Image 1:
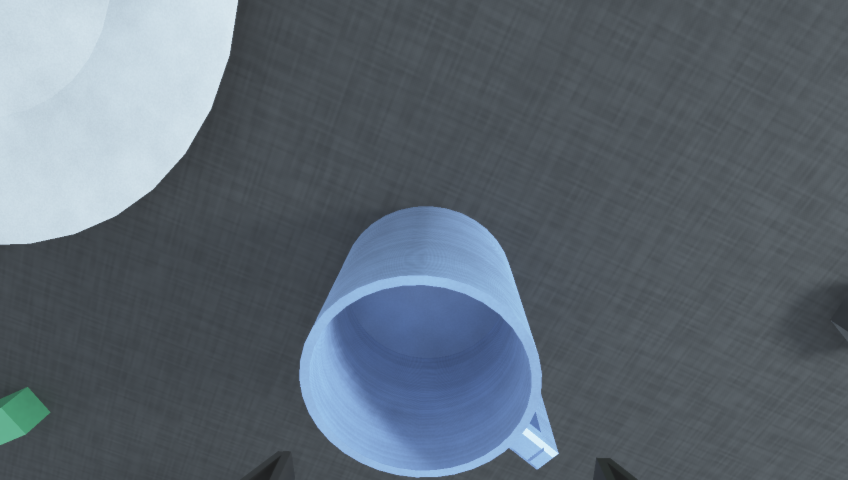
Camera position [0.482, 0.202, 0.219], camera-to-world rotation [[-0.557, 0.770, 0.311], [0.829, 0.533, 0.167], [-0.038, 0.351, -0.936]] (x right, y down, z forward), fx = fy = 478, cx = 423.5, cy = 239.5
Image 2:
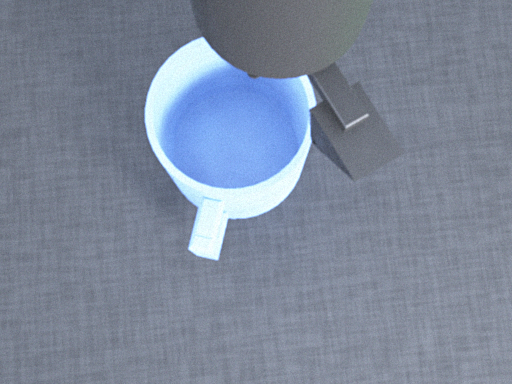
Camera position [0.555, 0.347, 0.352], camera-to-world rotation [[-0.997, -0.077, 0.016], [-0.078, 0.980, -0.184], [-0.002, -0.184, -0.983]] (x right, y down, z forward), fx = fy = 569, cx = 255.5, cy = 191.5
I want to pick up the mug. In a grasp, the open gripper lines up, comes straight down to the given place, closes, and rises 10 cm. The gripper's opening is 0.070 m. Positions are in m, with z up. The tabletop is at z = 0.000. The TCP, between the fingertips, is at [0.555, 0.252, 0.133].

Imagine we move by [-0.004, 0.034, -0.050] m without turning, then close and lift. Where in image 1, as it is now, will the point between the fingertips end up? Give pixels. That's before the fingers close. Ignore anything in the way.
[531, 390]

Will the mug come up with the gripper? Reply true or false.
false
